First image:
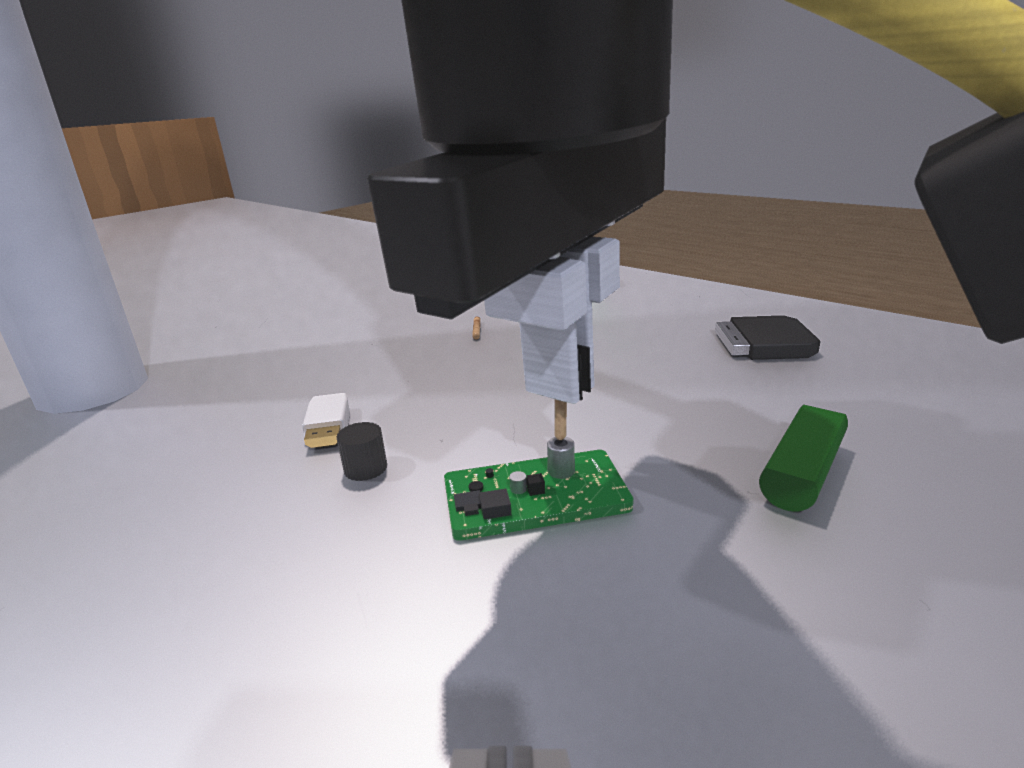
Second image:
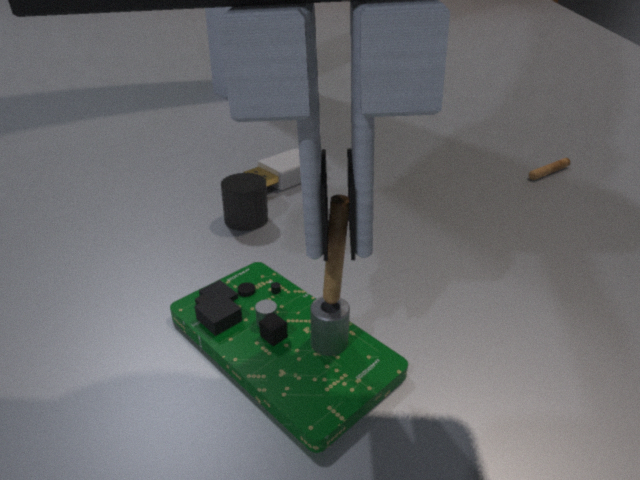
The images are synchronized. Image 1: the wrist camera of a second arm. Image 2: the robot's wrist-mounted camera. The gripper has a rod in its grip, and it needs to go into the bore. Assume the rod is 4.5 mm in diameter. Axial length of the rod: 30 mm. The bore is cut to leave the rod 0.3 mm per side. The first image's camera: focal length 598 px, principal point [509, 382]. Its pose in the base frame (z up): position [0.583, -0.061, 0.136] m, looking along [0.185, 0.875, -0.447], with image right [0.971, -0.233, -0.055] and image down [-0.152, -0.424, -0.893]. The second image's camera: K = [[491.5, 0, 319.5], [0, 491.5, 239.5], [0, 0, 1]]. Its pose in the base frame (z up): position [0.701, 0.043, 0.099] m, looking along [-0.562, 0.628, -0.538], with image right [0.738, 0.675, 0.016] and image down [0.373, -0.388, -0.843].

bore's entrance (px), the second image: [330, 306]
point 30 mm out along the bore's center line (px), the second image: [334, 203]
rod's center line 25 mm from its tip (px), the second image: [338, 216]
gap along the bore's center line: 1 mm
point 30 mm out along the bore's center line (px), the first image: [559, 368]
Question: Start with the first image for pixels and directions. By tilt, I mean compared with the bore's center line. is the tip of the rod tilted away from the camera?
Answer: no
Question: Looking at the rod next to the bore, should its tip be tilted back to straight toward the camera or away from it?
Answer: Its tip should be tilted back away from the camera.
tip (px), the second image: [330, 301]
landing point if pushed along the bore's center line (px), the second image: [330, 306]
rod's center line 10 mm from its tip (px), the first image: [560, 414]
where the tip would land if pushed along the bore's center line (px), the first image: [560, 442]
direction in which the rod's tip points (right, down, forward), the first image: [0.03, 0.91, 0.41]
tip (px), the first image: [560, 439]
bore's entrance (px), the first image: [560, 442]
